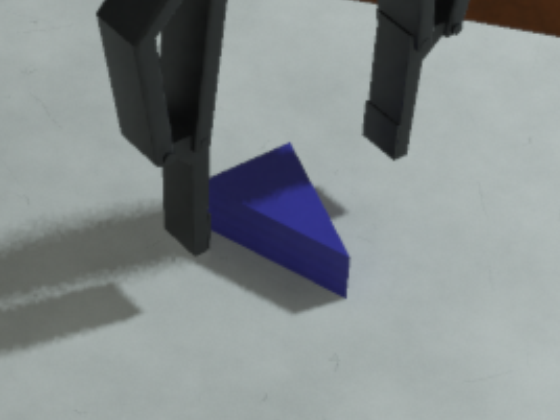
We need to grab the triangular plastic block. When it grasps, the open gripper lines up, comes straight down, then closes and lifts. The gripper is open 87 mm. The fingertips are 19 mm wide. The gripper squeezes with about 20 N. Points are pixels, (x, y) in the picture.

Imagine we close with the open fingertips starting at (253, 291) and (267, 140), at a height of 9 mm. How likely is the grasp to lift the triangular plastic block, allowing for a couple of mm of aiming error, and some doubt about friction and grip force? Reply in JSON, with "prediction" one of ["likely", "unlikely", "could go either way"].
{"prediction": "could go either way"}
